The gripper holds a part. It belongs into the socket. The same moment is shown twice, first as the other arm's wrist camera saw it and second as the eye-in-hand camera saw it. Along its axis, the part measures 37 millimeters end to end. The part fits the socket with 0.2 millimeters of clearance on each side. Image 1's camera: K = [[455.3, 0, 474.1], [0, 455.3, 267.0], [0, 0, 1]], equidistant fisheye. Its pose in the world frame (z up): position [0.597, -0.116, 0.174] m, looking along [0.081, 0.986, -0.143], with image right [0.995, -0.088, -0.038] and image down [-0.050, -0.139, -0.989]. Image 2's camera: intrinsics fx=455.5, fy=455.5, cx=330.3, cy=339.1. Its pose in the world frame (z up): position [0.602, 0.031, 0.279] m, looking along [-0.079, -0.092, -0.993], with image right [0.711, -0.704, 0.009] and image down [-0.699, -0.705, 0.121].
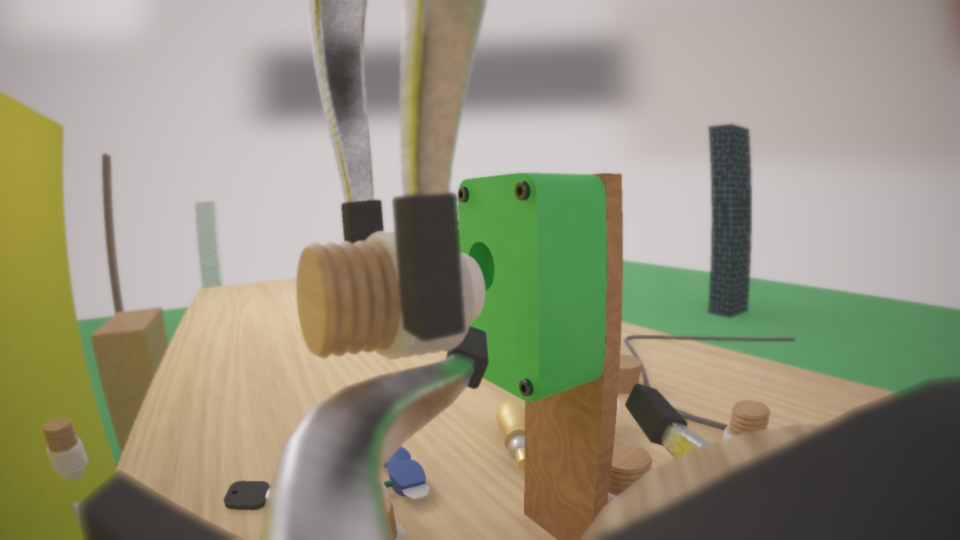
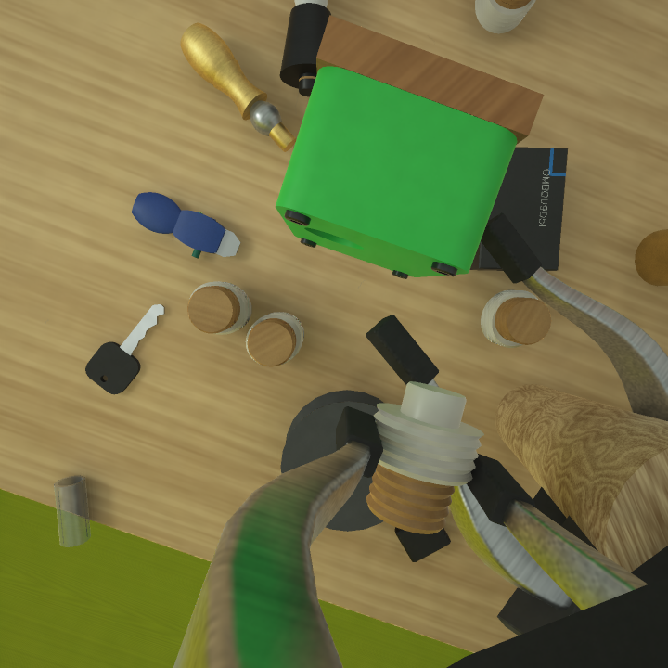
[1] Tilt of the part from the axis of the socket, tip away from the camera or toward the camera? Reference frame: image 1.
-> Away

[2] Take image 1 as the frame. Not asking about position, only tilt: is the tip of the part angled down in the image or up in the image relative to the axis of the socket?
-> Down

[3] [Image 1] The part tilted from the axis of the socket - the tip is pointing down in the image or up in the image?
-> Down

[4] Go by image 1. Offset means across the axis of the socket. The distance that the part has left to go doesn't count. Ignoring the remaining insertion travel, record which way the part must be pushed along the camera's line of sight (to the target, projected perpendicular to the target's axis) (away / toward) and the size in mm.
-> Away, 40.4 mm

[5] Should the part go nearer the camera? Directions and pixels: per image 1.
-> No
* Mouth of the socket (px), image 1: (480, 266)
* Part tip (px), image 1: (464, 288)
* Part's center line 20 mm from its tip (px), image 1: (386, 295)
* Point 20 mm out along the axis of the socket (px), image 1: (428, 273)
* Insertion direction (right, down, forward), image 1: [0.85, -0.11, 0.51]
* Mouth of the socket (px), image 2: (334, 238)
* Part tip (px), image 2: (436, 389)
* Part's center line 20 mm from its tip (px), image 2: (419, 457)
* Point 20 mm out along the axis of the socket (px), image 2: (310, 308)
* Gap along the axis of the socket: 30.1 mm
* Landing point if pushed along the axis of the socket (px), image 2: (475, 286)
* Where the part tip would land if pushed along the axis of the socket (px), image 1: (560, 273)

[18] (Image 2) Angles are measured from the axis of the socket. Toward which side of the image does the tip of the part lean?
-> Left
